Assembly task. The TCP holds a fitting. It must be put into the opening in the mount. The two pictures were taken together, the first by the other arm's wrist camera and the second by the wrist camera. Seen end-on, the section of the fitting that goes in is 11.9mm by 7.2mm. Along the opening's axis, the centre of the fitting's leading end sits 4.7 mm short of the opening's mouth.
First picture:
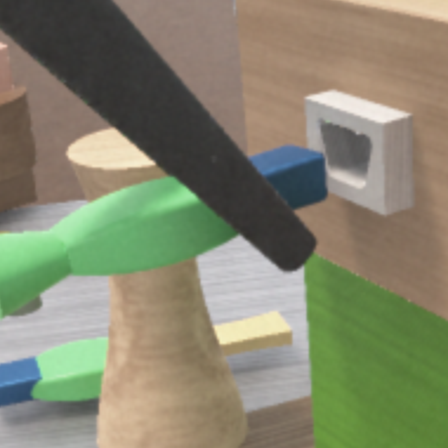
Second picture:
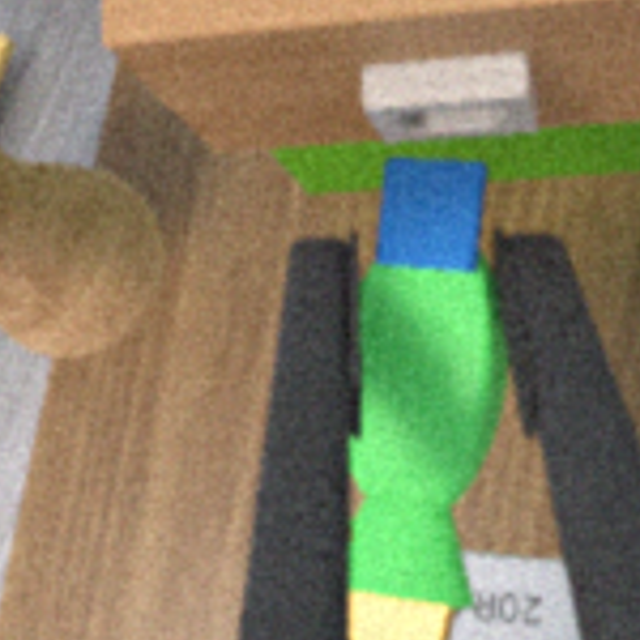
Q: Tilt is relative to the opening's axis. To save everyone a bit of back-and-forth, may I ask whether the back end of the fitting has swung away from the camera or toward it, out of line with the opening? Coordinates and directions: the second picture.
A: Away
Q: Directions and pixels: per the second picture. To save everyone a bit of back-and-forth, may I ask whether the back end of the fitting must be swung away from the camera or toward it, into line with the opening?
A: Toward
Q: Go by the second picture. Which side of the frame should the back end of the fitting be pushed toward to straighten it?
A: Right
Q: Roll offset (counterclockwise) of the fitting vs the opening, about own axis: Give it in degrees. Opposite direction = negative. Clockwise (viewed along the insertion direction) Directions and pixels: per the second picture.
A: 9.3
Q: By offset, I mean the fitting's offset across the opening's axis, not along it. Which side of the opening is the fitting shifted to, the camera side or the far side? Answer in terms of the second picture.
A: The far side, 1.8 mm.
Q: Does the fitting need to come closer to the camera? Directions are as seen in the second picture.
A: Yes.
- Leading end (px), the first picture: [311, 172]
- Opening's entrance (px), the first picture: [344, 155]
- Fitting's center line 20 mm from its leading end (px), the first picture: [179, 214]
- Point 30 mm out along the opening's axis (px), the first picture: [155, 210]
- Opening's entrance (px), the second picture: [453, 120]
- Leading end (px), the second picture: [444, 165]
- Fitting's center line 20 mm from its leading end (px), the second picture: [425, 343]
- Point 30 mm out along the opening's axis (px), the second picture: [462, 388]
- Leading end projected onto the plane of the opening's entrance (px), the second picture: [442, 125]
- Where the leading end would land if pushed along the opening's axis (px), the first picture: [338, 164]
